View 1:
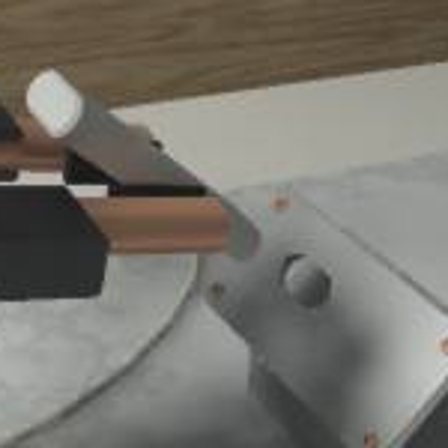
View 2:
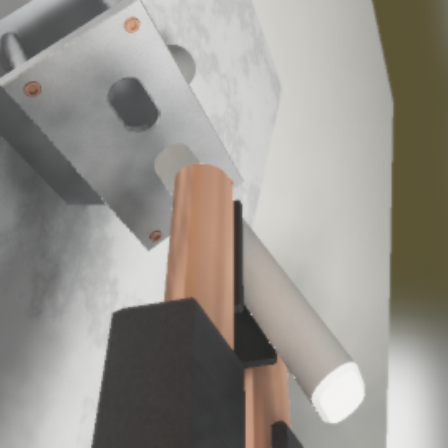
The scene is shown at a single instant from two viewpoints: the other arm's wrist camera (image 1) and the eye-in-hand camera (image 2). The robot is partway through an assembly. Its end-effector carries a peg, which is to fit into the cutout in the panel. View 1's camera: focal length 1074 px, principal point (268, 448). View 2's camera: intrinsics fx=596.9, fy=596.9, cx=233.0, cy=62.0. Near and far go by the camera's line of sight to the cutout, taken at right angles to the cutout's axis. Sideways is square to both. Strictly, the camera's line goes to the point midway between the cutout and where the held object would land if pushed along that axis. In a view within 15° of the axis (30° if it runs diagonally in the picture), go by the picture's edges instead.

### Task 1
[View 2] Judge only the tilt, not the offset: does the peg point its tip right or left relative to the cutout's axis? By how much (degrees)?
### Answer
1° left

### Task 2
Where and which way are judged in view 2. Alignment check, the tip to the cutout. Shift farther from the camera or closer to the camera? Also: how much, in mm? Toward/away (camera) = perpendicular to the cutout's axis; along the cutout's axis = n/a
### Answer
0 mm

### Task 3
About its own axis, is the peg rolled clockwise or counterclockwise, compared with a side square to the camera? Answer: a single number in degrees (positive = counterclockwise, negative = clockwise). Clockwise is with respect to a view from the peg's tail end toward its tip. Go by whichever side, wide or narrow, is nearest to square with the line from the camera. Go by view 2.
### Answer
-3

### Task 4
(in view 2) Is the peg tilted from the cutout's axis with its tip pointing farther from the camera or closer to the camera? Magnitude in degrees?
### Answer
2° closer
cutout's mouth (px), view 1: (303, 279)
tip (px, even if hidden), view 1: (236, 234)
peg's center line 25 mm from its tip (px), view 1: (174, 189)
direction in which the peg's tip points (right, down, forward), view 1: [0.57, 0.27, 0.78]
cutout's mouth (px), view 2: (135, 107)
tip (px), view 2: (178, 170)
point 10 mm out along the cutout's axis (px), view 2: (148, 126)
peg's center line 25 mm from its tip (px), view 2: (227, 238)
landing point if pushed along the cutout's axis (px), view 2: (135, 107)
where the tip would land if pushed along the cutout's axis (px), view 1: (303, 280)
